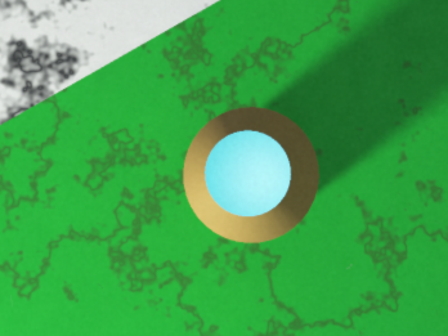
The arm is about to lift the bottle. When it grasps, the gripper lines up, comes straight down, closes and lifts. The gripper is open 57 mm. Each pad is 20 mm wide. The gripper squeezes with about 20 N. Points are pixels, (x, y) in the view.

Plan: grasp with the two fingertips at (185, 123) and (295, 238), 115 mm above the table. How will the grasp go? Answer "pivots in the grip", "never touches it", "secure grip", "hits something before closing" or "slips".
secure grip
